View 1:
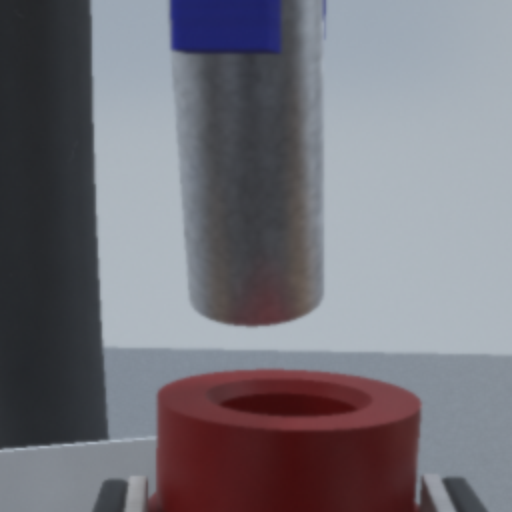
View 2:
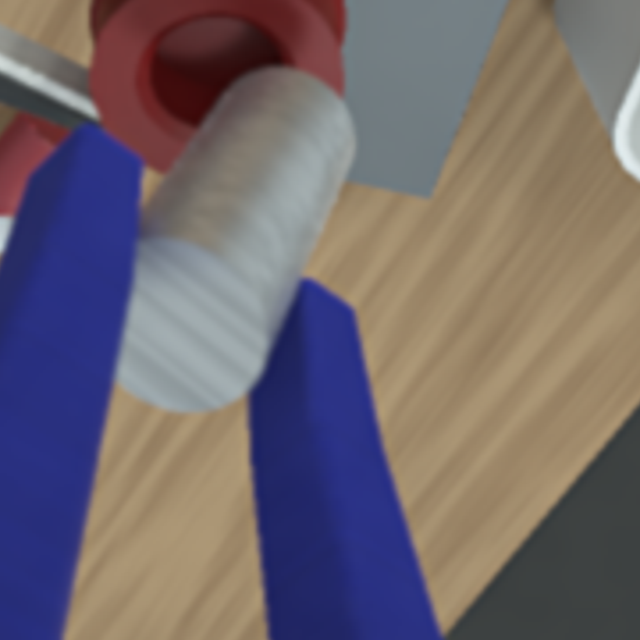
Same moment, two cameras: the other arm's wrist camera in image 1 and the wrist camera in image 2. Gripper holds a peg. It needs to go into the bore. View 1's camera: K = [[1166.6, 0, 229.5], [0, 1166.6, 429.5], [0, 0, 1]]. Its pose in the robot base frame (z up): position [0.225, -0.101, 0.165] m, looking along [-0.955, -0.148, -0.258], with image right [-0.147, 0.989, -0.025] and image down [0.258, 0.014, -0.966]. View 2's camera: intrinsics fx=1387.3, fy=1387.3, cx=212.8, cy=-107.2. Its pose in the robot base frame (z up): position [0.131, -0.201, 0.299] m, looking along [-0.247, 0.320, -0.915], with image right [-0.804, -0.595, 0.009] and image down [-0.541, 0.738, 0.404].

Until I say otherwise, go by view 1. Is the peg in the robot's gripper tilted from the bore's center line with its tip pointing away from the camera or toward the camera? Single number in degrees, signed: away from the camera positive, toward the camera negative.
19
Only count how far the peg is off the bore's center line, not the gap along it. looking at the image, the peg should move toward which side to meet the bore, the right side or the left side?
the right side
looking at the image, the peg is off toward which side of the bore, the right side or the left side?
the left side
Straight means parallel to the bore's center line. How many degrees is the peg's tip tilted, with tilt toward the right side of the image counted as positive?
3°
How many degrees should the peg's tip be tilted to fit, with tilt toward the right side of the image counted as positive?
-3°
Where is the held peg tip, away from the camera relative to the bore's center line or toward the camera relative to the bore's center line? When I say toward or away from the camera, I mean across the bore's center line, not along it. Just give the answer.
away
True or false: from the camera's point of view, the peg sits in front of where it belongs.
False
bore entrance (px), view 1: (288, 396)
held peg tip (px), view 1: (256, 293)
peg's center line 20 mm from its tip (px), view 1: (251, 160)
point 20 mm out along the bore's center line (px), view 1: (293, 252)
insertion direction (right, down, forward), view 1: [-0.02, 0.97, 0.26]
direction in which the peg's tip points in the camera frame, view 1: [0.05, 0.83, 0.56]
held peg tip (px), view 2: (284, 135)
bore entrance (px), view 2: (216, 82)
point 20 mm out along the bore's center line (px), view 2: (215, 169)
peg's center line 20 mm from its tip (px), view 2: (247, 199)
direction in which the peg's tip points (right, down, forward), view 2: [0.27, -0.22, 0.94]
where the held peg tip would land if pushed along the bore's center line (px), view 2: (280, 80)
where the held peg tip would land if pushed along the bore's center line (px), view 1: (253, 383)
